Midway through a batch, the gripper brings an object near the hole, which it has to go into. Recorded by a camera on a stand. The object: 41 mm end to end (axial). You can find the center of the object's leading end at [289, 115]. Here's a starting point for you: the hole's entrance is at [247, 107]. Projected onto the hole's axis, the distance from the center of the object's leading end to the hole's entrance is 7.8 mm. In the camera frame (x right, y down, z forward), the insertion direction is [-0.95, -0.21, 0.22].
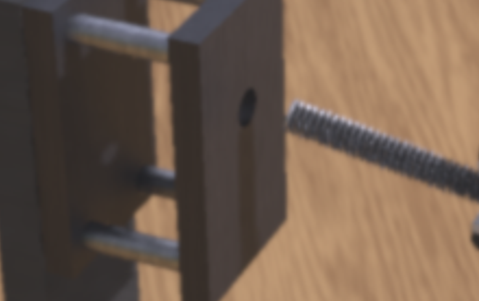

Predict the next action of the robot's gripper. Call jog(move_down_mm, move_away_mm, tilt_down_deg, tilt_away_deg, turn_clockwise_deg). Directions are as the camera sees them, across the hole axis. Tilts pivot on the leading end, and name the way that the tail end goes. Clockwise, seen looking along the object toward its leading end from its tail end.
jog(0.3, 0.7, -8, -11, 0)
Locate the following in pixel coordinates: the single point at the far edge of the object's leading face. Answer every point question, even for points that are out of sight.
[293, 115]
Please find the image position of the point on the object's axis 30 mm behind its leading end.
[461, 180]
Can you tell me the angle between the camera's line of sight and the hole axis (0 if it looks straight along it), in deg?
67°
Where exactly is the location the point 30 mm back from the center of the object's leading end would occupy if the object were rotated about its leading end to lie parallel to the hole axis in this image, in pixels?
[462, 153]
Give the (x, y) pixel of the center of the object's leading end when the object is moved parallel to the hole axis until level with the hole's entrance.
[246, 105]
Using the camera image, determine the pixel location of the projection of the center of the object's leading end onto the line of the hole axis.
[291, 117]
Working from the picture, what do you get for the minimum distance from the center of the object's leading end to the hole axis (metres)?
0.0008 m
